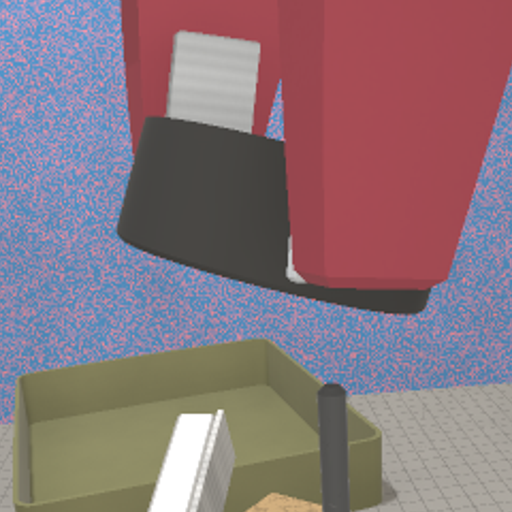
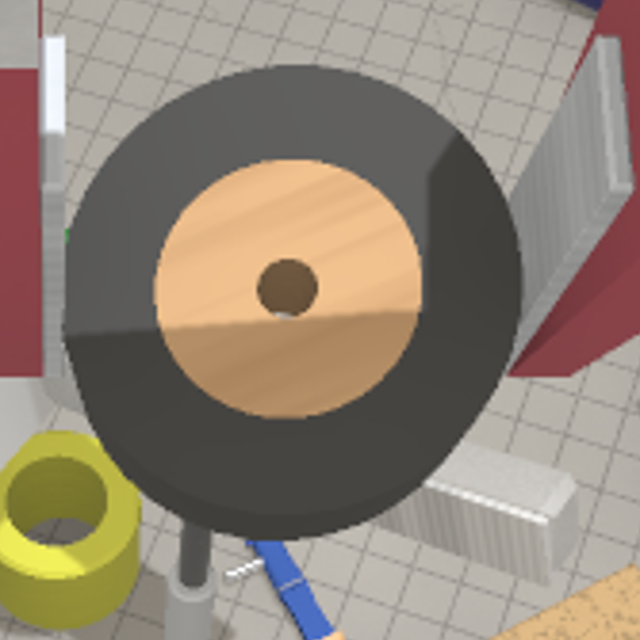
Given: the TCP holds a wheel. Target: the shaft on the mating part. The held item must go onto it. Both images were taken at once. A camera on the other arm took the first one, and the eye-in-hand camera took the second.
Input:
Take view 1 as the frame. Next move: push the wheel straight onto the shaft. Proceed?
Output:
No. Swing the wheel's rear end 17 degrees left and 6 degrees closer to the camera, pivoting on its leading end. Shift the wheel 0.86 cm right and 0.43 cm closer to the camera. Then guide it straight on.
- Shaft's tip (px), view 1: x=331, y=385
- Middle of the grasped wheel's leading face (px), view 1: x=270, y=270
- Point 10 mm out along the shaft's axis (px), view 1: x=329, y=321
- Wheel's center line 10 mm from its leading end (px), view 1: x=287, y=206
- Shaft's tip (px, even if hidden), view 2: x=204, y=458
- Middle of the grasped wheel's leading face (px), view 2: x=277, y=339
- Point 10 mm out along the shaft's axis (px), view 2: x=208, y=416
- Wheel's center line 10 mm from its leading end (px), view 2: x=283, y=311
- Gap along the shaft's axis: 1.72 cm
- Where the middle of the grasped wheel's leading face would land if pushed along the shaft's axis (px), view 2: x=264, y=418
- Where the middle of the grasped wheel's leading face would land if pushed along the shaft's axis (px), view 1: x=275, y=378
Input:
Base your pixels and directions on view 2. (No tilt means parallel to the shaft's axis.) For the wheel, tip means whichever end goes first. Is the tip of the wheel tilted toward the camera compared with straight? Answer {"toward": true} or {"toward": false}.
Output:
{"toward": false}
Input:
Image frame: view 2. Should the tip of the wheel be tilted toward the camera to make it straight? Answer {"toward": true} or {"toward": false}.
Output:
{"toward": true}
